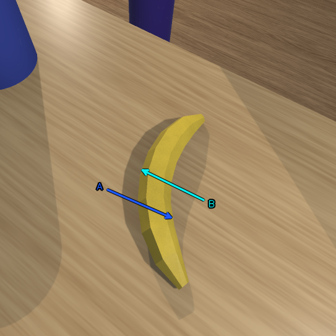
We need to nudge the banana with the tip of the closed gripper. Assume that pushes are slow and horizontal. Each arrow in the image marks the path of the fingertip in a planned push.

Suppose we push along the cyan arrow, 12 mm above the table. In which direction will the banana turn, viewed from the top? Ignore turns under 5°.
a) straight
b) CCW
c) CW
c
